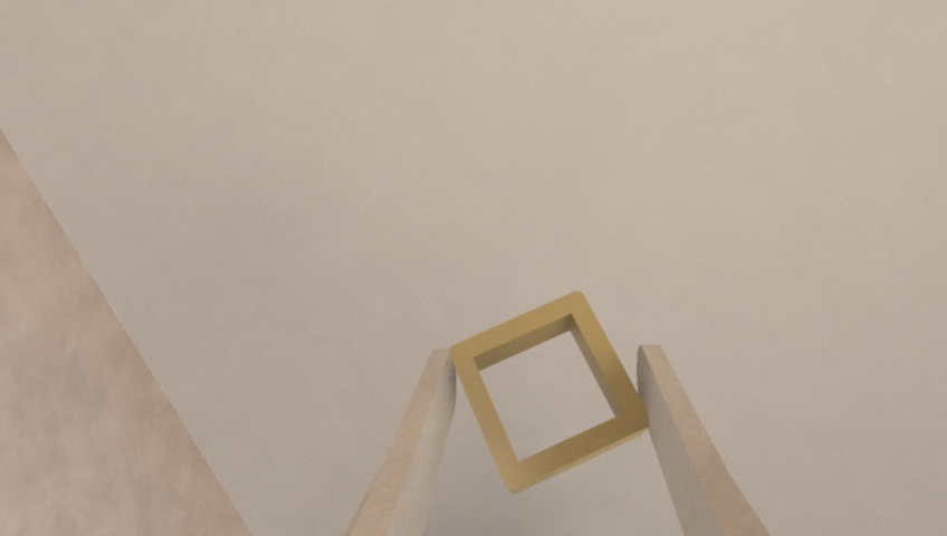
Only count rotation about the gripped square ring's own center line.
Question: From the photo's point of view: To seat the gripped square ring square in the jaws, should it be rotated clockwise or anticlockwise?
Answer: clockwise
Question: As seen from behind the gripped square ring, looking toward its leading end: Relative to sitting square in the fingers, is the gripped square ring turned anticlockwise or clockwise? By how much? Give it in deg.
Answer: 24° anticlockwise
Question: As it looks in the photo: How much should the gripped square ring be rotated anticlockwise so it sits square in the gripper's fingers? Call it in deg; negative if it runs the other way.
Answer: -24
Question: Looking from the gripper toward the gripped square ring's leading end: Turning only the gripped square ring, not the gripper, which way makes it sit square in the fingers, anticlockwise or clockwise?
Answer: clockwise
